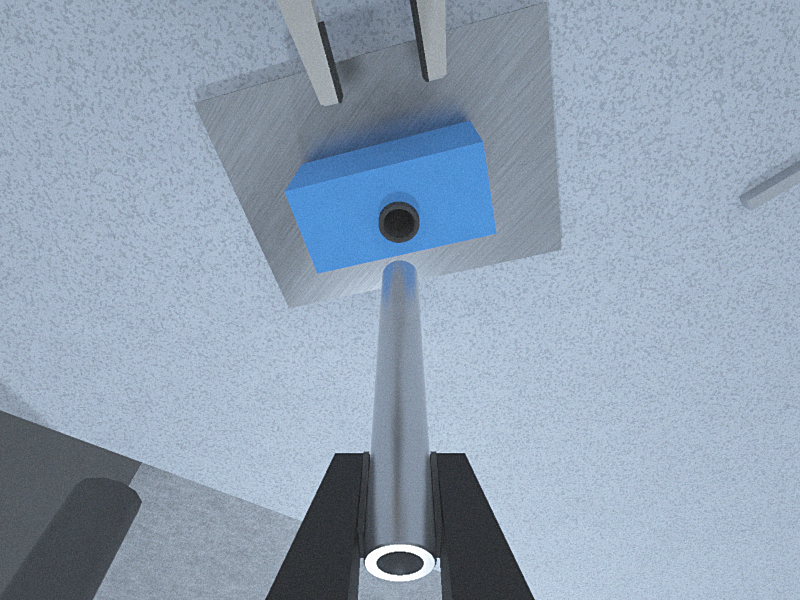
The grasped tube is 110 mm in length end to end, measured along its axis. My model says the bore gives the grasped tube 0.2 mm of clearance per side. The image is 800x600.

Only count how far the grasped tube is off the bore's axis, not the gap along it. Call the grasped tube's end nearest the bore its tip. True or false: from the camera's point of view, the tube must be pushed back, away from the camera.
False
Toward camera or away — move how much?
6 mm toward the camera.
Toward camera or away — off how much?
6 mm away from the camera.
